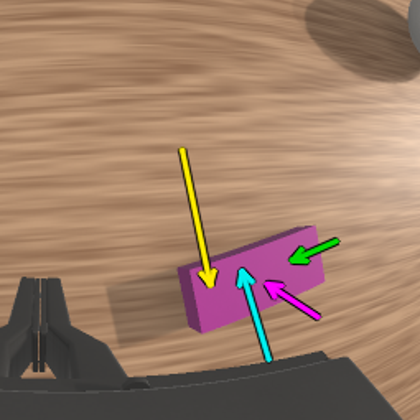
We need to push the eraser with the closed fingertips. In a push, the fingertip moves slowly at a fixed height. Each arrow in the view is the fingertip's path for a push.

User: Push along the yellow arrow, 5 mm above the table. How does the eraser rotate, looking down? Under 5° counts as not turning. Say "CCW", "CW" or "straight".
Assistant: CCW
